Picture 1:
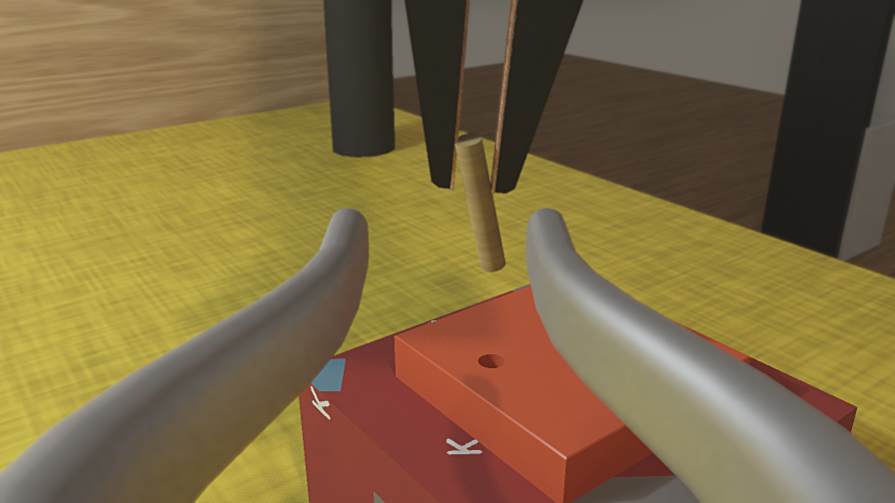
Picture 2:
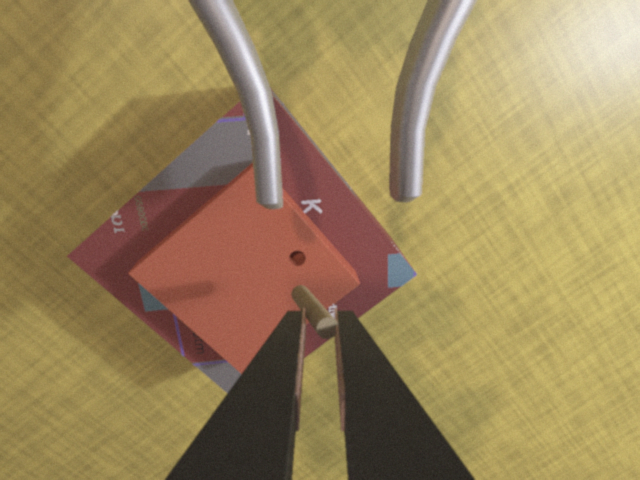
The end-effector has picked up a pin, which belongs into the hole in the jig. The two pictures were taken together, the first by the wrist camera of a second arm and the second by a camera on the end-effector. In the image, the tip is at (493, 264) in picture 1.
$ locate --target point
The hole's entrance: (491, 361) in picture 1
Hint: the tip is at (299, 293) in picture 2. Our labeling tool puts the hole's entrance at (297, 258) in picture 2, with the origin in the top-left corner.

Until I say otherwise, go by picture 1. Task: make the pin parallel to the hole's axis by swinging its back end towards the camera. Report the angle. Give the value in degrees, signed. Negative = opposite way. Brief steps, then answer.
If it were straight, the pin would be seen about 65° from end-on
It's seen about 54° from end-on
Its back end leans 65 - 54 = 11° closer to the camera, so its tip points farther from the camera
Answer: -11

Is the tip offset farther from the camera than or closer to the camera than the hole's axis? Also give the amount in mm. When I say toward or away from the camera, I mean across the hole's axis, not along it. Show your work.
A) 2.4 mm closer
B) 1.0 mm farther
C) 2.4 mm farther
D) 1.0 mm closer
Picture 1: tip at (493, 264), hole at (491, 361)
Picture 2: tip at (299, 293), hole at (297, 258)
Let g be the gap along the axis, d the offset away from picture 1's camera, and s the offset to the right in picture 1
s ≈ -0.1 mm
In picture 1 it looks 23.3 mm out along the axis: 0.85 g + 0.53 d = 23.3
In picture 2 it looks 12.3 mm out along the axis: 0.39 g + 0.92 d - 0.08 s = 12.3
Solving: g = 25.9 mm, d = 2.4 mm
Answer: C

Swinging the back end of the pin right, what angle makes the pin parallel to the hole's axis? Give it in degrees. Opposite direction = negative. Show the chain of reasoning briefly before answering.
Tip at (493, 264)
30 mm back along its center line: (471, 157)
If it were straight, that would be at (495, 145)
The difference has a component of 23.7 px left
At about 4.44 px/mm, that's 23.7 / 4.44 = 5.3 mm
Its back end leans asin(5.3 / 30) = 10° that way, so its tip points right
Answer: 10
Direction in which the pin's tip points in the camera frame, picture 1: [0.19, 0.81, 0.56]
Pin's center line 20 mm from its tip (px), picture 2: (314, 311)
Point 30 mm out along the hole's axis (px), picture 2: (300, 292)
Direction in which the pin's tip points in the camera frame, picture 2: [-0.26, -0.15, 0.95]
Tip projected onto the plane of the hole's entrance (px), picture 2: (297, 263)
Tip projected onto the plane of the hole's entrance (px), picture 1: (491, 356)

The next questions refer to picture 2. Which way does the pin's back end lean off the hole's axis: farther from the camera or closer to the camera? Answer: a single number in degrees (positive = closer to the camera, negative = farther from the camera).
10

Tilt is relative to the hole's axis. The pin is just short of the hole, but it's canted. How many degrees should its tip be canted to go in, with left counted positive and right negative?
-11°

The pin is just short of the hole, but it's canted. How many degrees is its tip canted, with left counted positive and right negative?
+11°
